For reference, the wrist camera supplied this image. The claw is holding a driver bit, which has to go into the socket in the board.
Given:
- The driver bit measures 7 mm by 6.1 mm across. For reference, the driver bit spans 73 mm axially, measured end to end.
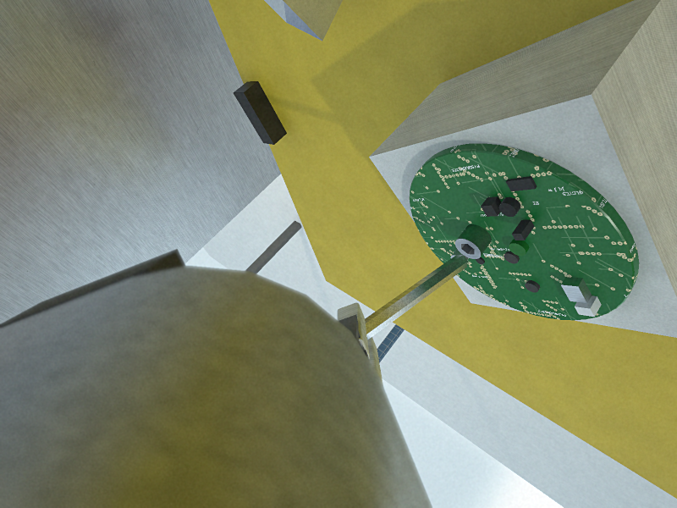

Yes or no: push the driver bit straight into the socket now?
No. Swing the driver bit's back end 13 degrees right and 14 degrees to the far side, pivoting on its tip. Move the driver bit 1.1 mm left and 1.1 mm to the near side. Then guide it straight in.
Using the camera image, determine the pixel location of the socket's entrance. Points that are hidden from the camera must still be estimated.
[467, 249]
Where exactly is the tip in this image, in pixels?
[462, 260]
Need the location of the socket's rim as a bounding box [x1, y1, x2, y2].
[461, 243, 474, 254]
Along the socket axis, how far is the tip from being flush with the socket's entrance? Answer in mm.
5.8 mm
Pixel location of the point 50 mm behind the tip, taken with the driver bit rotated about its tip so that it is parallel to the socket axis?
[397, 347]
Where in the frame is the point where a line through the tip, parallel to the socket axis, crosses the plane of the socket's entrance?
[469, 251]
